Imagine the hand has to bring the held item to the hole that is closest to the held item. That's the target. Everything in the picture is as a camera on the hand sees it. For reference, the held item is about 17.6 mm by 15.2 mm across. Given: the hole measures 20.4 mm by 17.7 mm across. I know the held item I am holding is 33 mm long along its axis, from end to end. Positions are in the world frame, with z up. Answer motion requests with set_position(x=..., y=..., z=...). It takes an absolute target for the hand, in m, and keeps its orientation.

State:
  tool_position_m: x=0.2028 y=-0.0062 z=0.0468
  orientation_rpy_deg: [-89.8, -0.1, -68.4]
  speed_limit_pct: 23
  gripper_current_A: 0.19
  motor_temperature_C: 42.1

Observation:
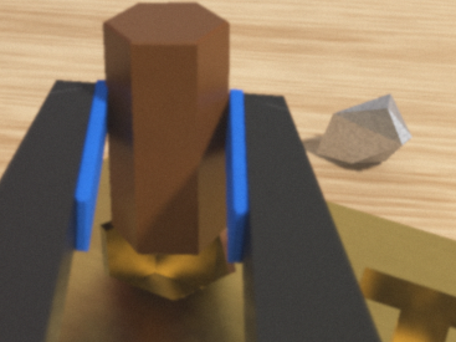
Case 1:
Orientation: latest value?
[-89.8, -0.1, -68.4]

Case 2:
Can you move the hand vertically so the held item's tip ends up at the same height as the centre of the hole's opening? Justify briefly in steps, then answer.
Now at x=0.2028 y=-0.0062 z=0.0468
Move by x=0.0000 y=0.0000 z=-0.0032
x: 0.2028 + 0.0000 = 0.2028
y: -0.0062 + 0.0000 = -0.0062
z: 0.0468 - 0.0032 = 0.0436
So: set_position(x=0.2028, y=-0.0062, z=0.0436)
